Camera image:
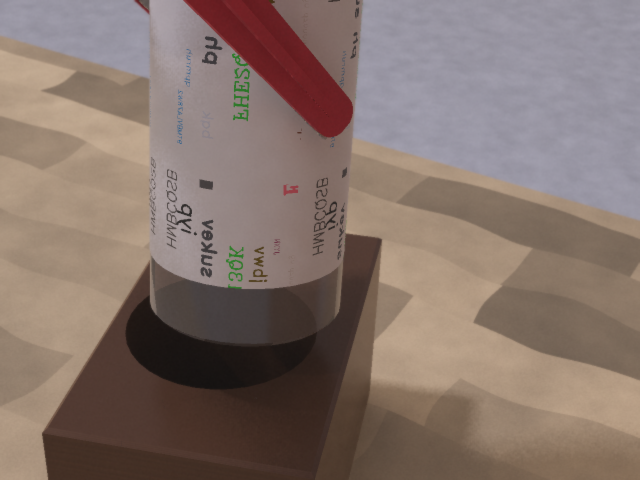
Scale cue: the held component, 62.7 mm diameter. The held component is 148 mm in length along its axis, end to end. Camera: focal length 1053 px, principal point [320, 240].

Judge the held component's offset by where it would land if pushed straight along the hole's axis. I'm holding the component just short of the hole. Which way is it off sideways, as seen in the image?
Right.
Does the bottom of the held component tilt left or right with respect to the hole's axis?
left
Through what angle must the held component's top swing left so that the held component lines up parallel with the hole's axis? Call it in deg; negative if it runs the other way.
2
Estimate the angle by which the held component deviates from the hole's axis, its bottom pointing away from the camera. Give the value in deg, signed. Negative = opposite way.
-9
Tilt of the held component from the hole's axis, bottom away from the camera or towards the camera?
towards
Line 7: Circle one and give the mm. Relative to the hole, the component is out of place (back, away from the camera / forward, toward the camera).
Forward, toward the camera, 9.9 mm
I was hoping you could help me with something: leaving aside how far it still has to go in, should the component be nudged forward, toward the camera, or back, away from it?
back
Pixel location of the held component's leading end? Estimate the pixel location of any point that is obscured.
[245, 304]
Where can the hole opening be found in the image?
[221, 327]
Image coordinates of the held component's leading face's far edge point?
[243, 268]
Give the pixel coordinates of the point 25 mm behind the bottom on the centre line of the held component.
[248, 234]
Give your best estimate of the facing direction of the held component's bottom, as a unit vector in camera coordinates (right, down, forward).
[-0.06, 0.92, 0.38]
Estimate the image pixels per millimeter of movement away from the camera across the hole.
1.7
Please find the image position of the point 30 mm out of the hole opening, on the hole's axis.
[221, 255]
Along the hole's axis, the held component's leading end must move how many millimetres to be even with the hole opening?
16.8 mm
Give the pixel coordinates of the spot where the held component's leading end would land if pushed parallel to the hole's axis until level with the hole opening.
[245, 344]
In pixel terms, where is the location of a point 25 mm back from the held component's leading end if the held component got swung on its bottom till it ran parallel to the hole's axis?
[245, 240]
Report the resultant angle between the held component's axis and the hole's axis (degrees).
10
